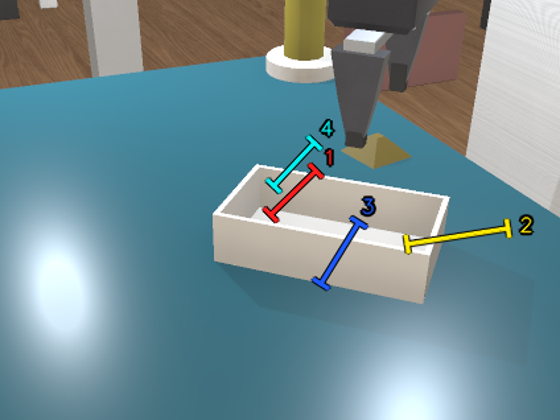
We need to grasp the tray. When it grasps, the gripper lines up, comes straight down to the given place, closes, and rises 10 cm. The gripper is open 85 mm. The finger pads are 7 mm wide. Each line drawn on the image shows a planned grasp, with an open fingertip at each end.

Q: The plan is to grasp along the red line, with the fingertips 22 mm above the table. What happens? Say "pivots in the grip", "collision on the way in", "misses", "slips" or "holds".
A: holds
